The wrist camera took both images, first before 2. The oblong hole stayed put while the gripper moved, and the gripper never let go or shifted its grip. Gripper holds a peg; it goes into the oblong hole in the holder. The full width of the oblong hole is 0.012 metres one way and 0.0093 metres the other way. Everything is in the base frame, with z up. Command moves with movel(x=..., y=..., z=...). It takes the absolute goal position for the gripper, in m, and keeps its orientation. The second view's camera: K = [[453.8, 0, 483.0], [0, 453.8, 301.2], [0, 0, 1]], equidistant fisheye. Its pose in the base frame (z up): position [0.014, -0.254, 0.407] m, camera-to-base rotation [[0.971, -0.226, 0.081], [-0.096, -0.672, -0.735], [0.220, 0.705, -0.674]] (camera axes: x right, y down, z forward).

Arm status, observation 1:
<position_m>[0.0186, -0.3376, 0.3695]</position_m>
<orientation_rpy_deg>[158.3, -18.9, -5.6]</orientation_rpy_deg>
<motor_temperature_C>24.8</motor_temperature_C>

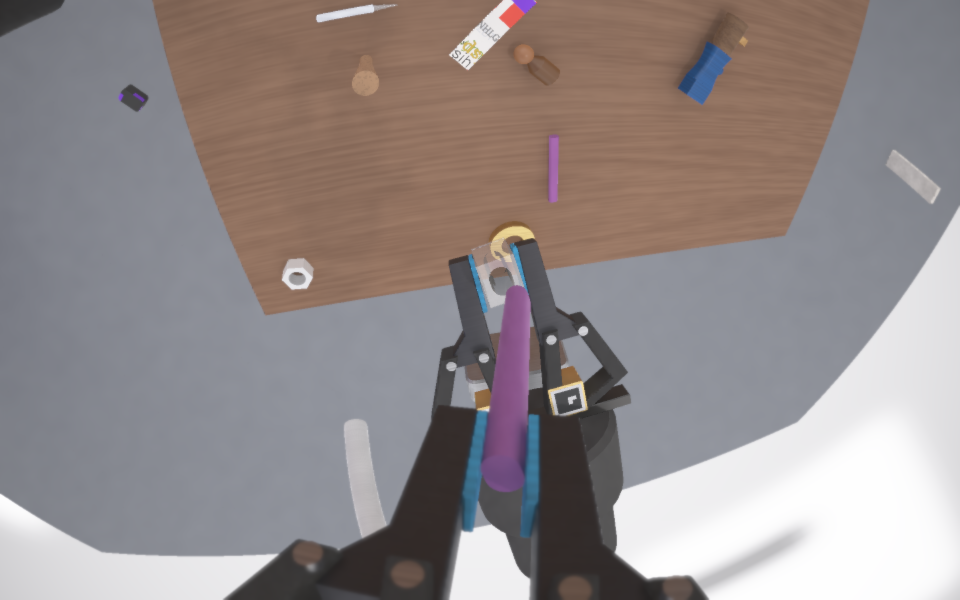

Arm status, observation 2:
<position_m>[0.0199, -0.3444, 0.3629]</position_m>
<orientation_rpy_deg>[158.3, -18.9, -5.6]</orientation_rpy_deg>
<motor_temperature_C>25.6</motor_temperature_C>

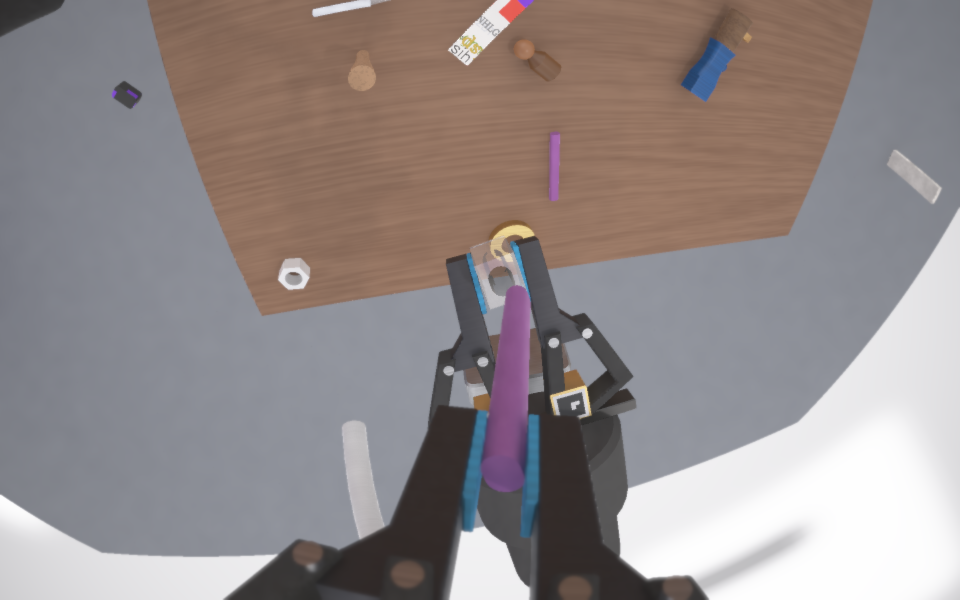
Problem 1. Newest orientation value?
[158.3, -18.9, -5.6]
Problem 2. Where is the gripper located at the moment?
[0.0199, -0.3444, 0.3629]
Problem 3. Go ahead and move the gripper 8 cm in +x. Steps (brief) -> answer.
Now at [0.0199, -0.3444, 0.3629]
Move by [0.0800, 0.0000, 0.0000]
x: 0.0199 + 0.0800 = 0.0999
y: -0.3444 + 0.0000 = -0.3444
z: 0.3629 + 0.0000 = 0.3629
Answer: movel(x=0.0999, y=-0.3444, z=0.3629)
